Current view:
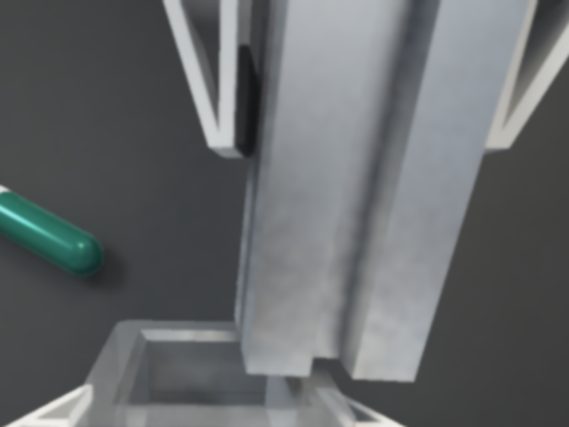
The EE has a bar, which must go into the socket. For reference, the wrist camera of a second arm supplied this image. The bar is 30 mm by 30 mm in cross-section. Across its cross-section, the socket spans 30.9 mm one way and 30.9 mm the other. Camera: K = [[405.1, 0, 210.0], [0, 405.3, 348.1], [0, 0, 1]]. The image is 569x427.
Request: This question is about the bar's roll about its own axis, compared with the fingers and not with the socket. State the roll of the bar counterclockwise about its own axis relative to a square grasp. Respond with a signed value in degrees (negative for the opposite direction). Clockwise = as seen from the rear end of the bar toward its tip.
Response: 11
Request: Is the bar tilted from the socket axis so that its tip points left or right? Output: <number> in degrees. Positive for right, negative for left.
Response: -2
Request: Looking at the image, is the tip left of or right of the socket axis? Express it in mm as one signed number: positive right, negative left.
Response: 20.6
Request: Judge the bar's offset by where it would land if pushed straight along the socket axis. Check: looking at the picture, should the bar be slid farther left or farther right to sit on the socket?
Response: Farther left
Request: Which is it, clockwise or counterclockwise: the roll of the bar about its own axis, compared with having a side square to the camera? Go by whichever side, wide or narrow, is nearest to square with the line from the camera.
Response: Counterclockwise
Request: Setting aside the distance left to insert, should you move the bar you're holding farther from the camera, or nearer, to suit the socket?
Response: Nearer
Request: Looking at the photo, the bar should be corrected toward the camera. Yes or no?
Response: Yes
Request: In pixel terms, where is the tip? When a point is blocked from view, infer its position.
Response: (310, 343)
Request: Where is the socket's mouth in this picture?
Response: (210, 361)
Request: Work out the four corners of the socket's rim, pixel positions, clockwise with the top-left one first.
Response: (146, 332), (271, 334), (298, 400), (125, 398)
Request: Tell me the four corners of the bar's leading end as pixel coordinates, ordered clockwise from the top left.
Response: (234, 315), (355, 322), (413, 381), (246, 373)
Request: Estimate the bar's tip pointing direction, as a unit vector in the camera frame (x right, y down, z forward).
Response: [-0.06, 0.91, 0.41]
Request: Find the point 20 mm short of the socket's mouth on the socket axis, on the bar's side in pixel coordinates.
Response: (213, 267)
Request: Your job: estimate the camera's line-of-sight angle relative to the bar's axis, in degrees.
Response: 68°
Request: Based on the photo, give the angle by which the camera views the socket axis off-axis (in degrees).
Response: 64°
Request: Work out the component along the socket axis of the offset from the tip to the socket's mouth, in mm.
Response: 4.2 mm
